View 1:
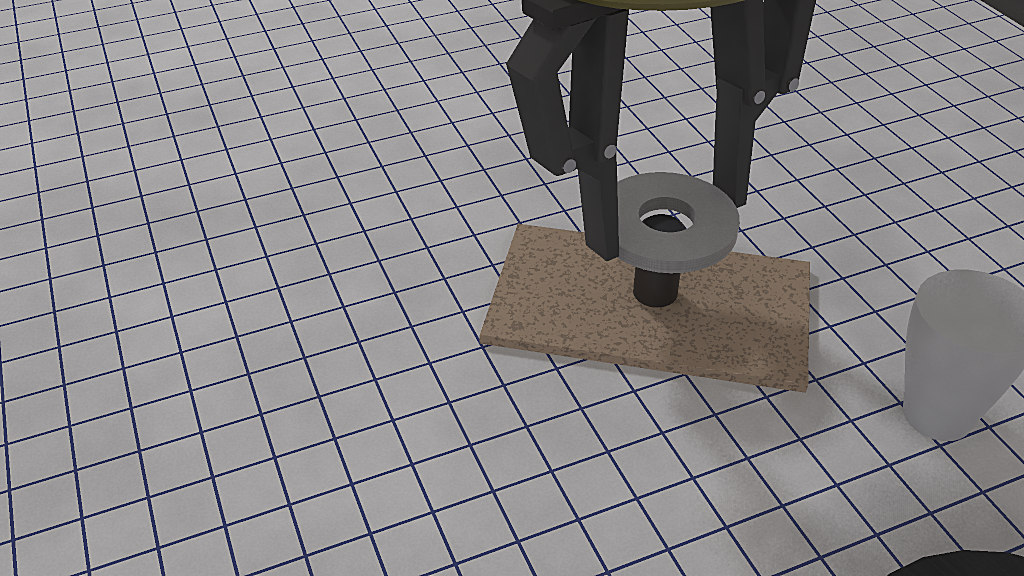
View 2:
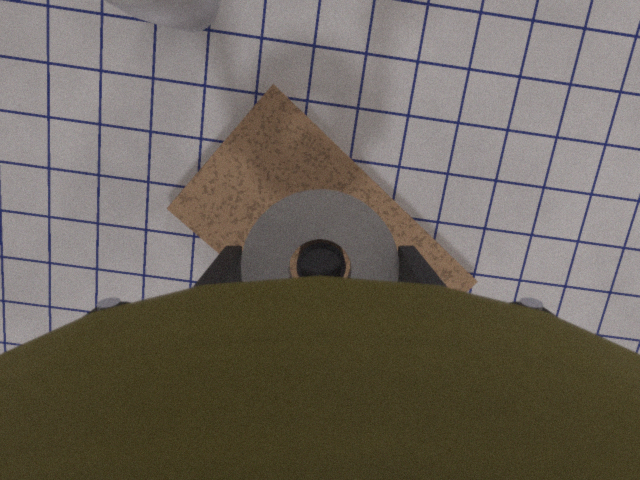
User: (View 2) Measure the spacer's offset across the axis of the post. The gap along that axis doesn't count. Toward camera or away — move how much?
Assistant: 1.2 mm away from the camera.

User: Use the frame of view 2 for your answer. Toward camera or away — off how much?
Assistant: 1.2 mm toward the camera.
